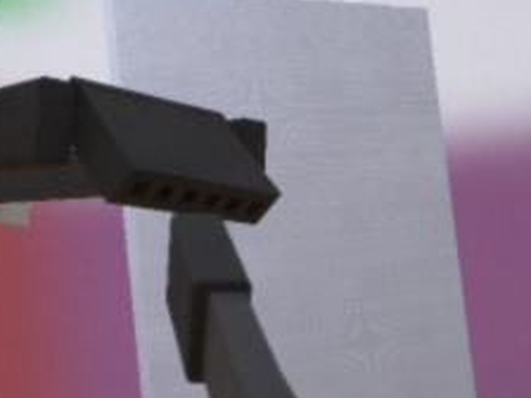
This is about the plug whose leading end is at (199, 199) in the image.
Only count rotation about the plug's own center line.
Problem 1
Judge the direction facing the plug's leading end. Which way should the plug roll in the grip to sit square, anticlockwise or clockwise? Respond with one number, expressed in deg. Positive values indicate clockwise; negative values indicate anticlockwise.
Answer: -4.1
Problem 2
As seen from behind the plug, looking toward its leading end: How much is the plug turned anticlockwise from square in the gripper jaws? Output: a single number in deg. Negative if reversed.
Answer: +4.1
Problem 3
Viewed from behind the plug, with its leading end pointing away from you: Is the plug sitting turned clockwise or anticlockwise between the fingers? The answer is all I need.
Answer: Anticlockwise
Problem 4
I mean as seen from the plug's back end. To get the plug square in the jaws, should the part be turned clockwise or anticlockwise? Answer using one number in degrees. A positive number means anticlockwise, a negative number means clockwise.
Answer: -4.1
